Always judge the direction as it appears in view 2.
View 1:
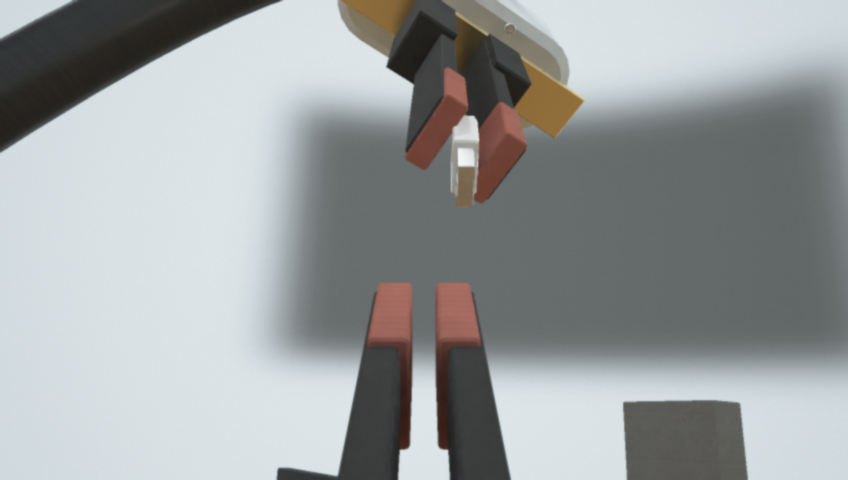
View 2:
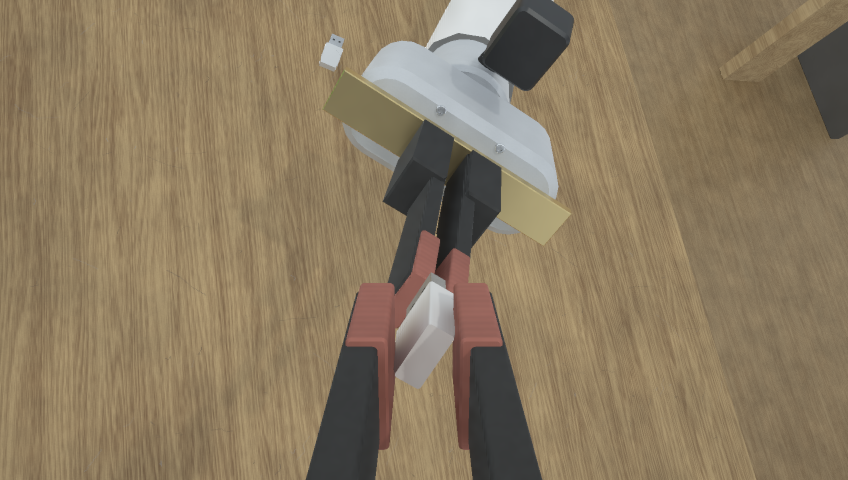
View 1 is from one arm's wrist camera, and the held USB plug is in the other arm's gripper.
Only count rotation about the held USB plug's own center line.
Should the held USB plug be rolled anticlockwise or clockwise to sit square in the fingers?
Anticlockwise
